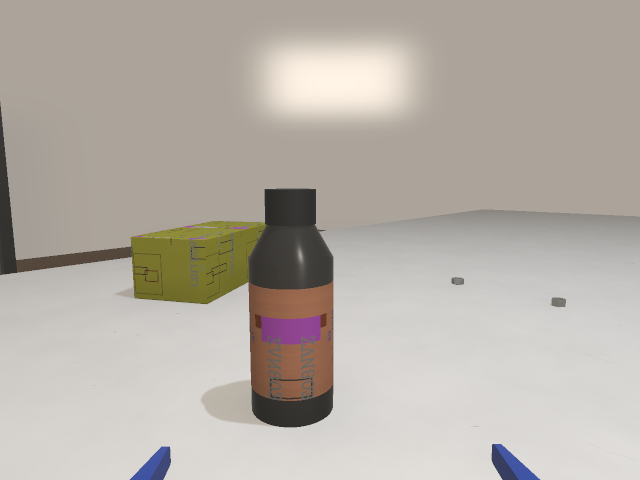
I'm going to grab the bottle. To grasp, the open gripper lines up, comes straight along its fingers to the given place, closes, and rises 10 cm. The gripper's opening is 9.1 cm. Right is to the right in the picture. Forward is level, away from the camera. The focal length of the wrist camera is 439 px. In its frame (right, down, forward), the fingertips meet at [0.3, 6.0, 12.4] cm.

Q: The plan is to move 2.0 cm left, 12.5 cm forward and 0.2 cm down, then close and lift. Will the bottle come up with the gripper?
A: Yes.

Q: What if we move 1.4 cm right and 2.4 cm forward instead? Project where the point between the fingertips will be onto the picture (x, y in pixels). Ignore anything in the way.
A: [371, 408]
